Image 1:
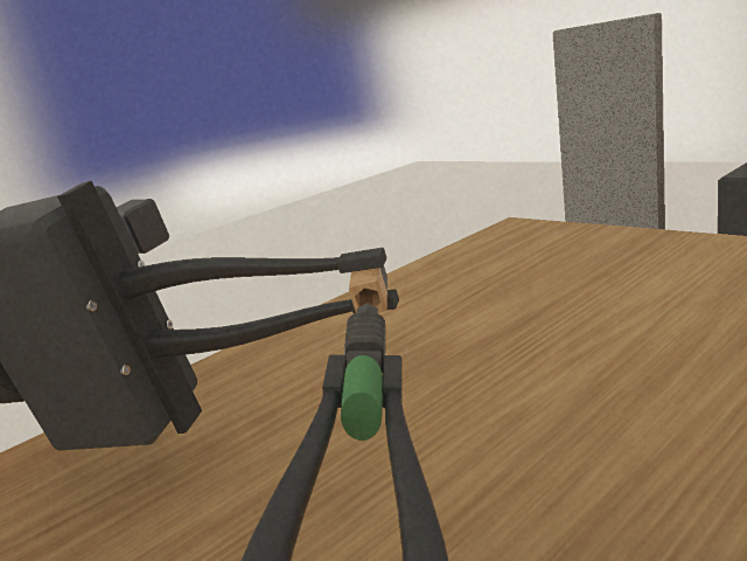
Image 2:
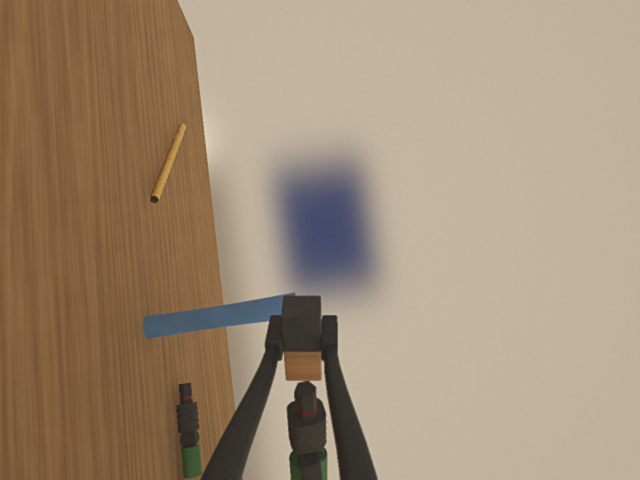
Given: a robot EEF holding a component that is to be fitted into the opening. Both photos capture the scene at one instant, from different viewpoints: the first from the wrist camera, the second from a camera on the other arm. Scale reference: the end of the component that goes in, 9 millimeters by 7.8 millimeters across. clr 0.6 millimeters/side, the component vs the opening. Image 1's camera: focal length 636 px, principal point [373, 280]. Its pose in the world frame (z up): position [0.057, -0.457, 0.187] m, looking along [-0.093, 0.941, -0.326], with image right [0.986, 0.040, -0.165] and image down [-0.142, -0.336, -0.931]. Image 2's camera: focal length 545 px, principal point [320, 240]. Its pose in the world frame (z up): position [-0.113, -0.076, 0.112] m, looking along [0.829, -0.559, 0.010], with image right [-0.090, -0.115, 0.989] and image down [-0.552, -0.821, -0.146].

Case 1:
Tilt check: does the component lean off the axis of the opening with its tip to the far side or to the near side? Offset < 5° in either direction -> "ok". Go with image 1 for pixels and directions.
ok
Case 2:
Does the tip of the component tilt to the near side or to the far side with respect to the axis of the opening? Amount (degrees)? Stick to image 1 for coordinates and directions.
0°
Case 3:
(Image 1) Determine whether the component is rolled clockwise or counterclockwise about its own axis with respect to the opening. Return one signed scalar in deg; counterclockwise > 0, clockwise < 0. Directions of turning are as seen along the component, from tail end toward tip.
-15
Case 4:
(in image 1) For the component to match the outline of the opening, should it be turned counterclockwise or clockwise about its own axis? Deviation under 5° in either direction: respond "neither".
counterclockwise
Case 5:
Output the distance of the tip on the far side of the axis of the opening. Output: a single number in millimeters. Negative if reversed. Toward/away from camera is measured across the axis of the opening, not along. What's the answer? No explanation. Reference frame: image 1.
0.0
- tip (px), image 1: [367, 313]
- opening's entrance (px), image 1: [367, 299]
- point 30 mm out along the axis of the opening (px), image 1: [365, 339]
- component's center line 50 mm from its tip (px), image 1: [362, 393]
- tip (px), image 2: [305, 388]
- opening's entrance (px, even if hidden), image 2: [304, 368]
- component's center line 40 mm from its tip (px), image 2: [308, 451]
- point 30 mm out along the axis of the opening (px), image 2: [306, 420]
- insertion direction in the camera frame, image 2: [-0.02, -0.83, -0.55]
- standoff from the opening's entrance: 11.3 mm
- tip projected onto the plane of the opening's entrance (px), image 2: [304, 368]
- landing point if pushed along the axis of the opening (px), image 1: [368, 299]
